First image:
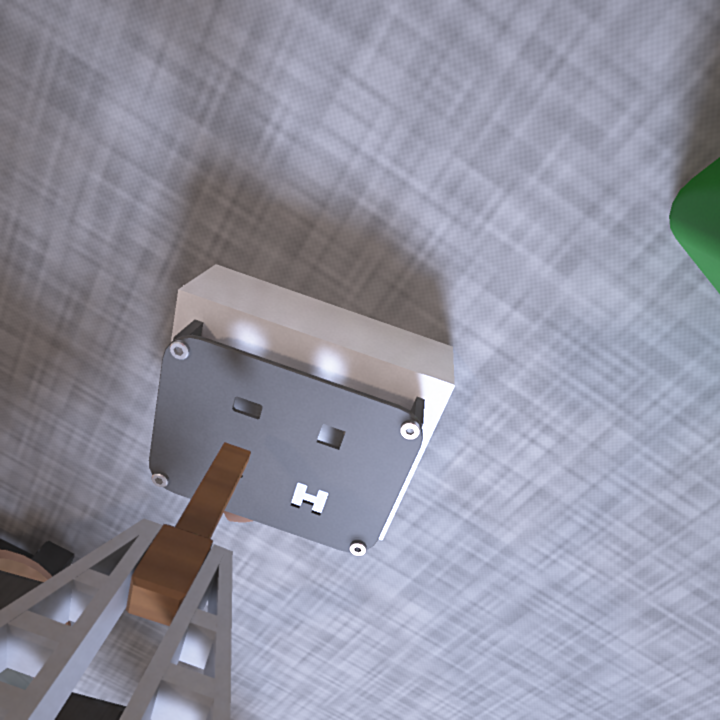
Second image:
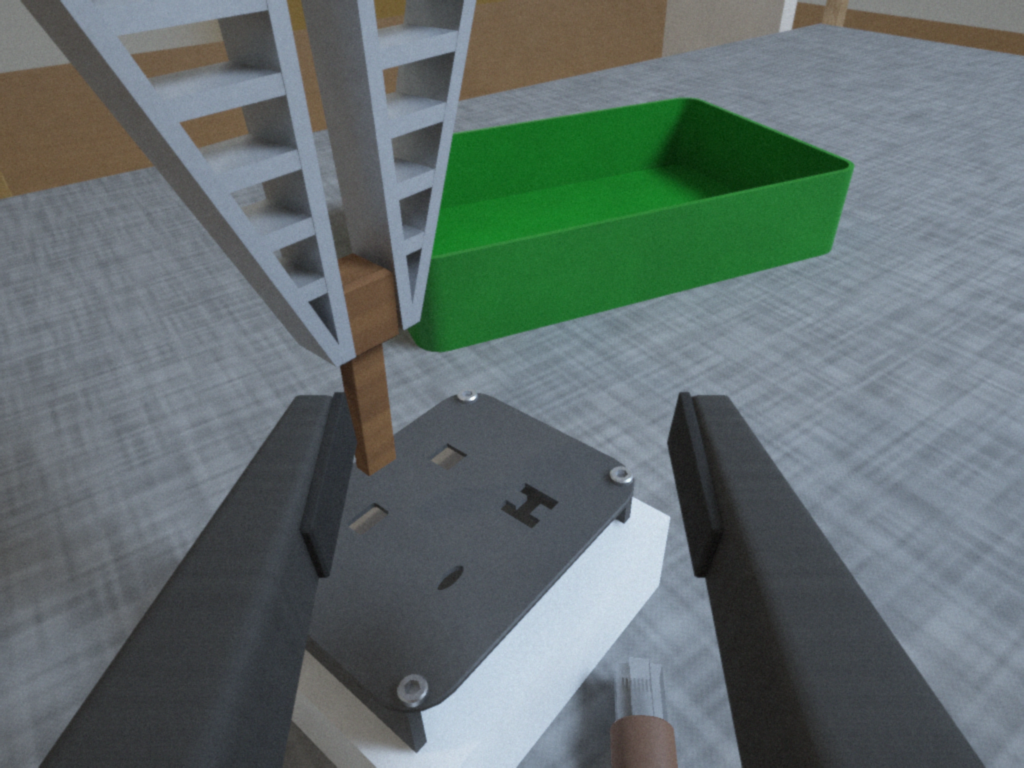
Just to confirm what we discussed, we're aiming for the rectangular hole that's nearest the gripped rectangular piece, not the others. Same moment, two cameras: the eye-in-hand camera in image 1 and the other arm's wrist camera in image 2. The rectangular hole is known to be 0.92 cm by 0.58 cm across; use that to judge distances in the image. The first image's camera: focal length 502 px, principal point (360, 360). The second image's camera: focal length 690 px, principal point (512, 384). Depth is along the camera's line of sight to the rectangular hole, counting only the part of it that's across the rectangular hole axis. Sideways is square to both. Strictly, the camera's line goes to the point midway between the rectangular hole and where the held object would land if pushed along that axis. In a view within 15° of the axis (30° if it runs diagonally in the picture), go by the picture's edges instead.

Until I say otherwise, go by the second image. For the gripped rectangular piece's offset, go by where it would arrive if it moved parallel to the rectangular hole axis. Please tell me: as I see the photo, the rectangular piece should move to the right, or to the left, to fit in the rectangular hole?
To the left
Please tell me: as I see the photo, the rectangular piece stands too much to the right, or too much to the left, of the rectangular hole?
Too much to the right
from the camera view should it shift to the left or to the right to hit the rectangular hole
to the left
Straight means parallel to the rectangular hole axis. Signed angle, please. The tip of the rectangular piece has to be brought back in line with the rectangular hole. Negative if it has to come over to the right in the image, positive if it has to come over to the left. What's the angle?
-2.2°
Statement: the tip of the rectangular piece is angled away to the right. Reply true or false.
false
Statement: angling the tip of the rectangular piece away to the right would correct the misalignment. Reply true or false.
true
